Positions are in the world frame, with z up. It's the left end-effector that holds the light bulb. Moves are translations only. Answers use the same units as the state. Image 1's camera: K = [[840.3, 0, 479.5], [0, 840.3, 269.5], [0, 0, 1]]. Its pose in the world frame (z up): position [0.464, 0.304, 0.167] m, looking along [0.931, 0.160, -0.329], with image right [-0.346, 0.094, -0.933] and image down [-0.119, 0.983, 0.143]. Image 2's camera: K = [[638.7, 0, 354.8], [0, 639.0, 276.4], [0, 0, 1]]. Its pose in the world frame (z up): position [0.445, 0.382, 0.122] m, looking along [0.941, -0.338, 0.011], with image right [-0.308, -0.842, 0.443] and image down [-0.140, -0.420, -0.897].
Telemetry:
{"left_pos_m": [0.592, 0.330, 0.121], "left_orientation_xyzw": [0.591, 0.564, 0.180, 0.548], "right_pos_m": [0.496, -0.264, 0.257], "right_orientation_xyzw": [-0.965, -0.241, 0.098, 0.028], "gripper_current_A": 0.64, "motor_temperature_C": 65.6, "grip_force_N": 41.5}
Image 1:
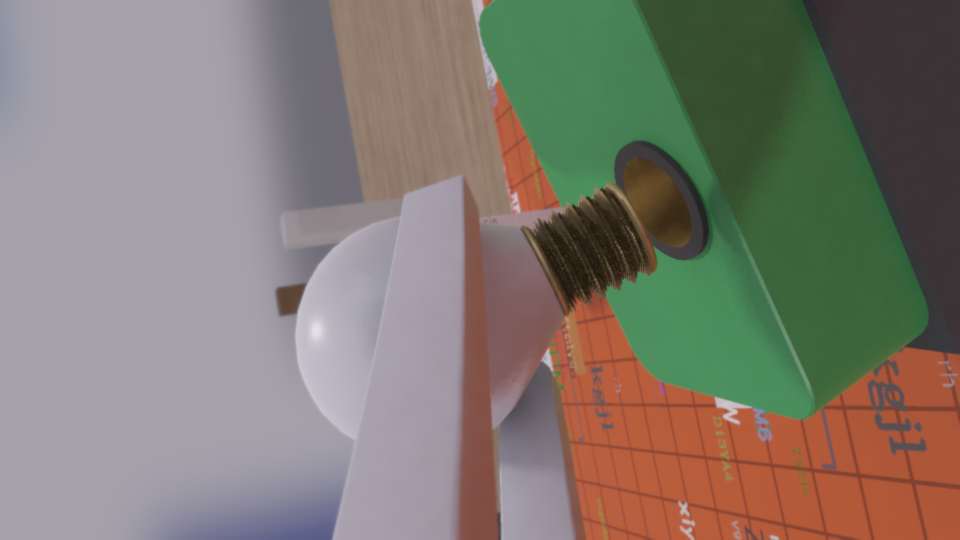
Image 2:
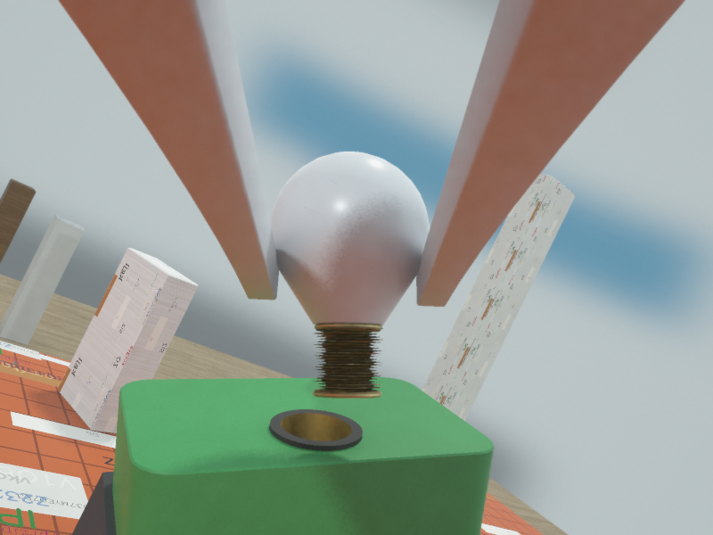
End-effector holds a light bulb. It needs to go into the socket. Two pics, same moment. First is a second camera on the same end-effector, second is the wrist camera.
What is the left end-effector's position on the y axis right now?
0.330 m

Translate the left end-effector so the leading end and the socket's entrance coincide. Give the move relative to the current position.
[0.013, -0.002, -0.012]
